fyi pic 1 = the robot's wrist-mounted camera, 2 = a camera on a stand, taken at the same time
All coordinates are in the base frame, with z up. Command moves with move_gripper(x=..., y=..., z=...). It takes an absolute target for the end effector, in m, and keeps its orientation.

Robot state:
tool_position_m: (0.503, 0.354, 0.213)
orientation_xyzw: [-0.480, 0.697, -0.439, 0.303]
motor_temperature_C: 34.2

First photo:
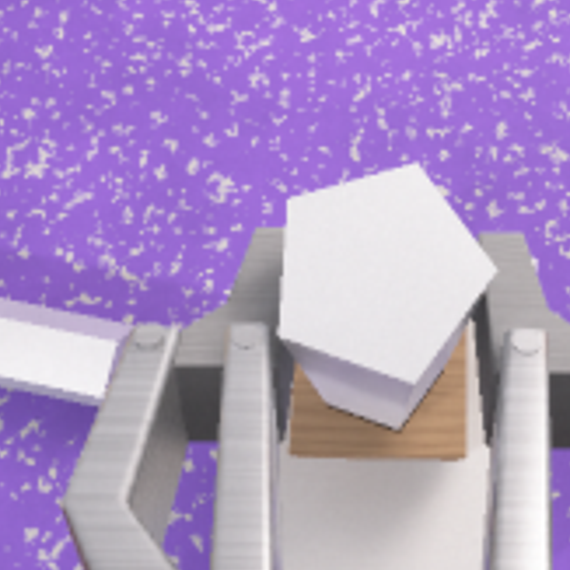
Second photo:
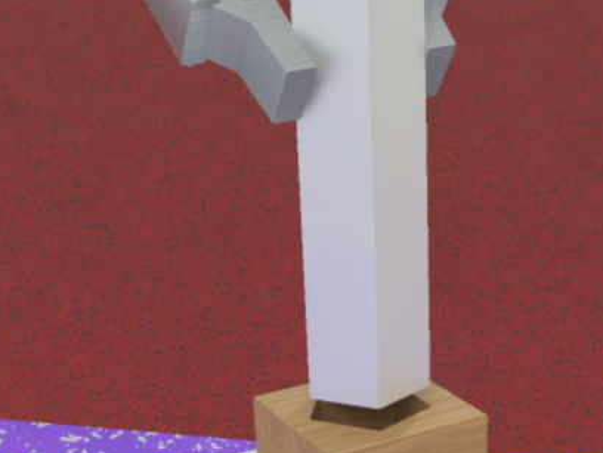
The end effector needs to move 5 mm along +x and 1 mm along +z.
move_gripper(x=0.508, y=0.354, z=0.214)
